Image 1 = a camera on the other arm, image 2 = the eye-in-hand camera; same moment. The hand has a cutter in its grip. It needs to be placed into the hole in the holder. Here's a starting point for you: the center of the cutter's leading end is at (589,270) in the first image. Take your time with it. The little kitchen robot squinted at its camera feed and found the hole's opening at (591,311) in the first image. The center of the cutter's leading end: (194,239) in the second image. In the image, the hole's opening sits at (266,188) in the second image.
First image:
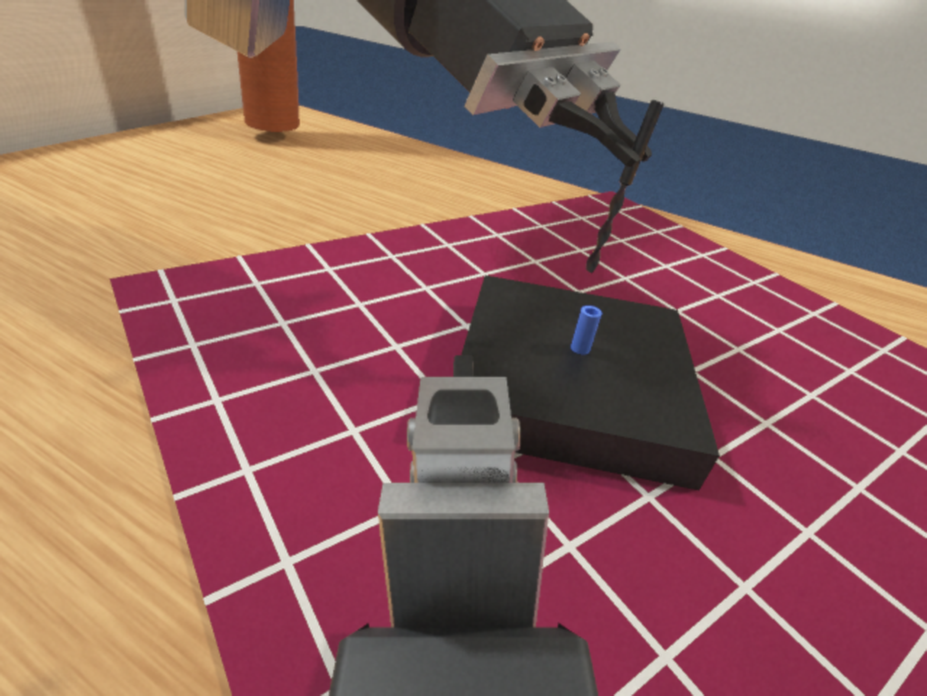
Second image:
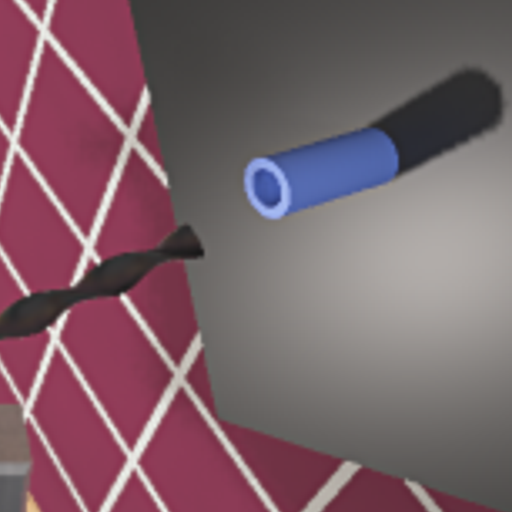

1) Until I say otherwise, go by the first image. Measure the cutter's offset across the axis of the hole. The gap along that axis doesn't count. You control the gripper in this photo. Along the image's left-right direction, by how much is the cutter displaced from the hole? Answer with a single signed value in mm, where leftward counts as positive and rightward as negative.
+6.1 mm

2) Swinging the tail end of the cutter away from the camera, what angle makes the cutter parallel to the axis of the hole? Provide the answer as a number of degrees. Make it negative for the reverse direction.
-10

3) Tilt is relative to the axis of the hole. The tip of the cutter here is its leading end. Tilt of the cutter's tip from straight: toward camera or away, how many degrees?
Toward, 10°

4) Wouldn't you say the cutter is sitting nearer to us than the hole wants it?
No

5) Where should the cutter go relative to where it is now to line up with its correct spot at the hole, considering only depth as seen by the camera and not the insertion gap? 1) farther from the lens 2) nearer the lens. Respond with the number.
2
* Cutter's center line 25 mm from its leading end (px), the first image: (611,216)
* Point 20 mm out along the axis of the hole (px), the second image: (158,221)
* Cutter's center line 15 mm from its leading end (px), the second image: (102,282)
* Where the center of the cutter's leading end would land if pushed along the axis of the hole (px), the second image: (298,207)
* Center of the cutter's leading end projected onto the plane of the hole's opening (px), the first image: (579,306)

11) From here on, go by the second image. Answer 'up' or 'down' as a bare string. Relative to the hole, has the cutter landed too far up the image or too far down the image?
down
